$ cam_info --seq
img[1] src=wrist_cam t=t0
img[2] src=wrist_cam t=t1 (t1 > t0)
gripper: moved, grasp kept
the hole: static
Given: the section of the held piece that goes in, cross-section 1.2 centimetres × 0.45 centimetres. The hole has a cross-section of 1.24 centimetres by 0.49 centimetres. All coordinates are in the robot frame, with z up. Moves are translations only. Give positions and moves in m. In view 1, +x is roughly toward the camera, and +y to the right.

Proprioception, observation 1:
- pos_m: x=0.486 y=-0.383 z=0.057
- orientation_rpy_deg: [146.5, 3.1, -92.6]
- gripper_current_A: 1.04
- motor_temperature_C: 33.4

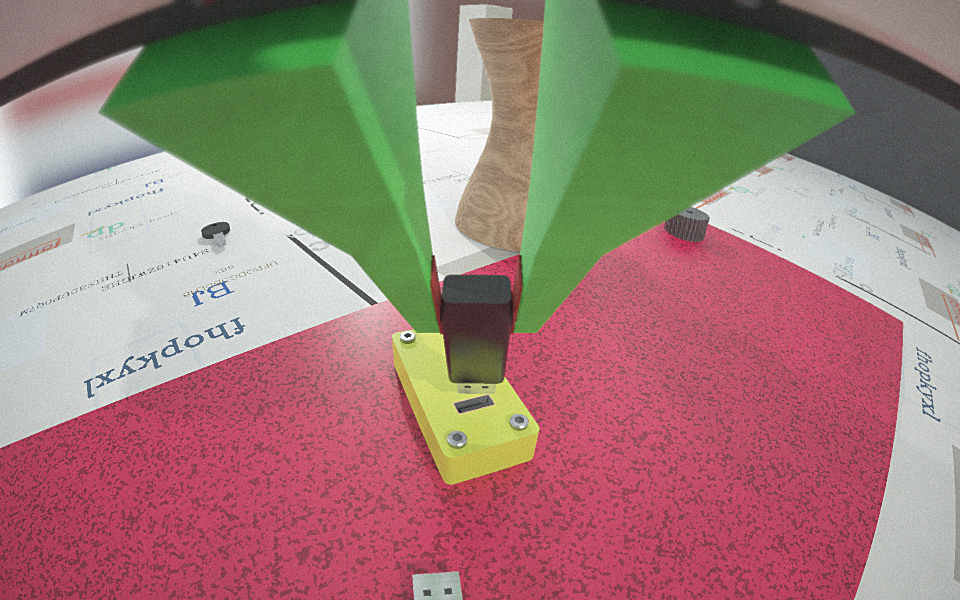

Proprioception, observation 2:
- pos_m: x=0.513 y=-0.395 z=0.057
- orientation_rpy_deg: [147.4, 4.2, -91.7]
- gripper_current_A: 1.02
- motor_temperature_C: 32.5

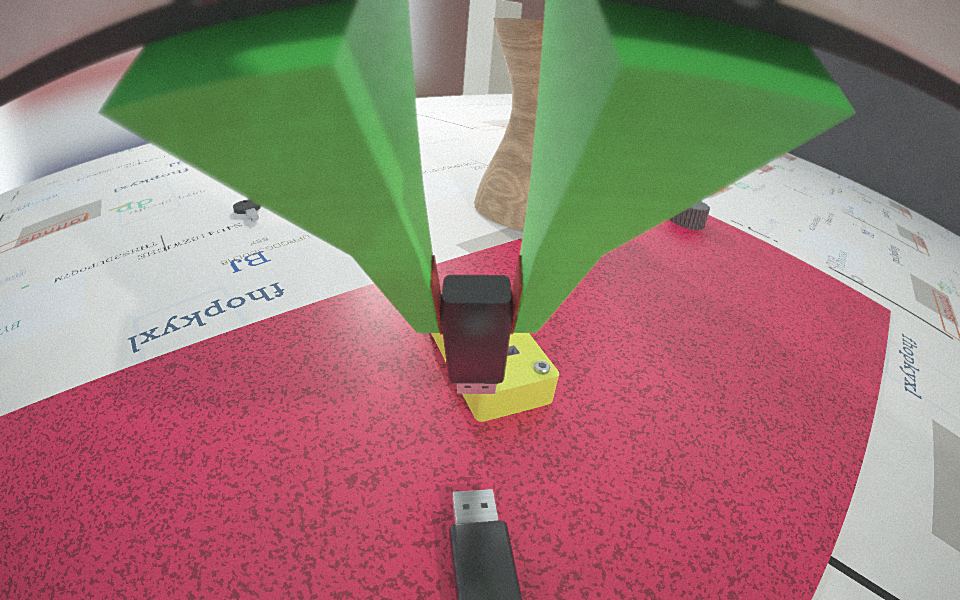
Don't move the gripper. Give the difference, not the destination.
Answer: x=0.000 y=0.000 z=0.000
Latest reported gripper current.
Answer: 1.02 A
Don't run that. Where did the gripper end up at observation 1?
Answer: x=0.486 y=-0.383 z=0.057
